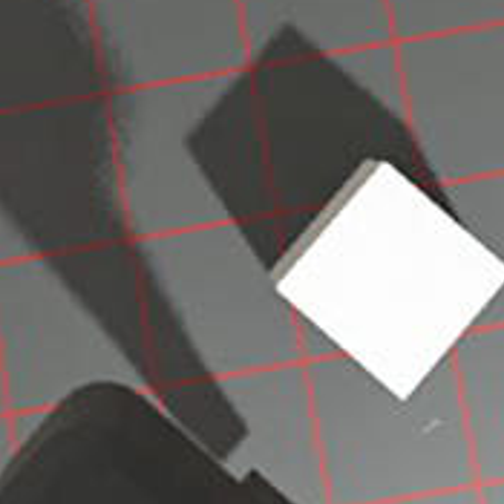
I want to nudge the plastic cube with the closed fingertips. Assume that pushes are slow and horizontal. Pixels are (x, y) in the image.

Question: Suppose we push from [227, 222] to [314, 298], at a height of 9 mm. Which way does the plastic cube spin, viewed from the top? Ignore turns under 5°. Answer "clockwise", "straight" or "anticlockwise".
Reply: anticlockwise
